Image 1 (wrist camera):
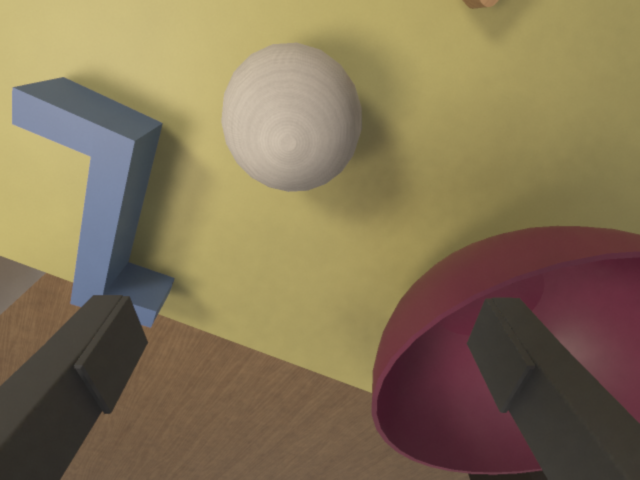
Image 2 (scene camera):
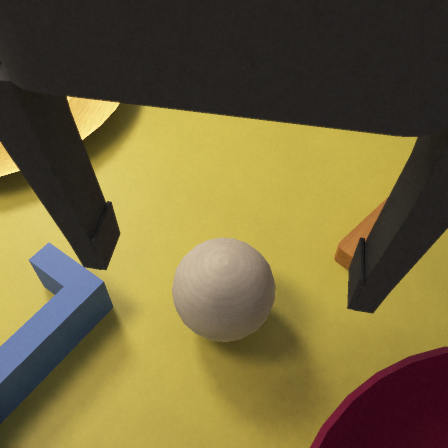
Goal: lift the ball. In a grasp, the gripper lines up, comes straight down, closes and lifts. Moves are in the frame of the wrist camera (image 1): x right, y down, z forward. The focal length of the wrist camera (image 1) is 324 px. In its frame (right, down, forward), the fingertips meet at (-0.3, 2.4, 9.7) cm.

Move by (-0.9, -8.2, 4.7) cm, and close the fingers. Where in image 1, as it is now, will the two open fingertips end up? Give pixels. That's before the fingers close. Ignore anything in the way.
(179, 107) and (404, 112)

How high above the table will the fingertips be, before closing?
2.9 cm

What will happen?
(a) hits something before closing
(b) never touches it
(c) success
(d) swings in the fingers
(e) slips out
c

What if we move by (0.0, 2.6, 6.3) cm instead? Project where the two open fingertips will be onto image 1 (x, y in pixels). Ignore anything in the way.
(211, 340) and (414, 341)

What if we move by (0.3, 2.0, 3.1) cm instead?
(191, 350) and (445, 351)
